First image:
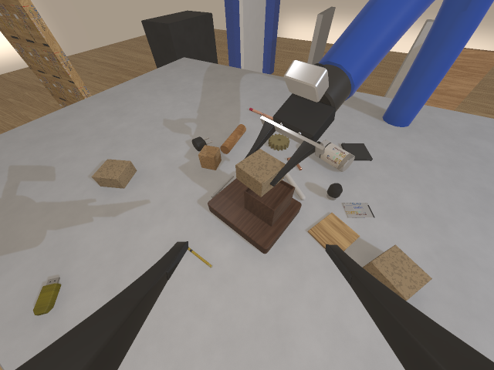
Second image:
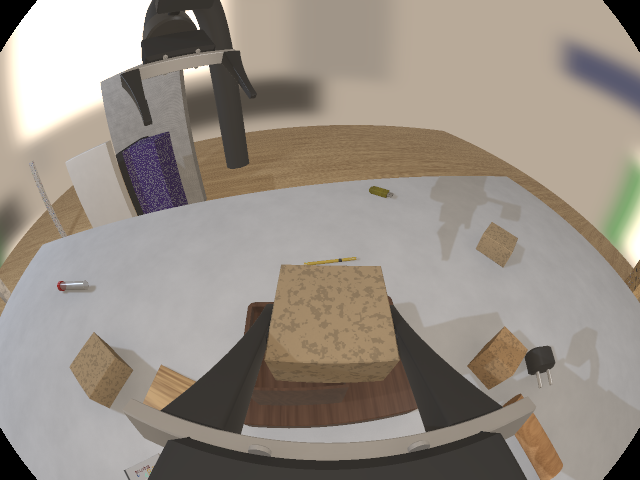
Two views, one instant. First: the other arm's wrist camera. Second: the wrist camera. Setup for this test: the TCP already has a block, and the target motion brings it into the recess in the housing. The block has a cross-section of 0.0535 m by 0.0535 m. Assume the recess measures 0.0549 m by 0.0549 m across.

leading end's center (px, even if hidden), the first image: (260,178)
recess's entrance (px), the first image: (269,189)
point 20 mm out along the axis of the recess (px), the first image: (270,180)
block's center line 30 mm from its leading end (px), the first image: (261,164)
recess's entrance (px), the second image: (292,343)
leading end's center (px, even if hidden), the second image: (329,337)
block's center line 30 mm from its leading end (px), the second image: (332,307)
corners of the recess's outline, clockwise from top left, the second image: (252,306), (334,303), (345,384), (243,386)
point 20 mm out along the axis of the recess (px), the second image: (289,327)
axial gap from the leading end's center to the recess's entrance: 0.9 cm
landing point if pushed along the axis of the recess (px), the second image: (329,343)
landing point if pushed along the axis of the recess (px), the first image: (259,182)
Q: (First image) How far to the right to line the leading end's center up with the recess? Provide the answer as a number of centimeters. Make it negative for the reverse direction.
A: 1.7
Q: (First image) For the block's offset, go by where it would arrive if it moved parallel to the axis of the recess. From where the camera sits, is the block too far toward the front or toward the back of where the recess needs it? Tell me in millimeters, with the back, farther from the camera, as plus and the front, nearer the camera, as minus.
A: +13 mm
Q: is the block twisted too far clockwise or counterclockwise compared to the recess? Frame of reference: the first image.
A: clockwise
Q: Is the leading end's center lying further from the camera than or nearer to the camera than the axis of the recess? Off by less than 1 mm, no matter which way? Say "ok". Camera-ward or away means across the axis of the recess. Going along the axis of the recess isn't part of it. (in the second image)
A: nearer
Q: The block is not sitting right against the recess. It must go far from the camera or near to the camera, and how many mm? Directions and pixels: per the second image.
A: Far from the camera, by 2 mm.
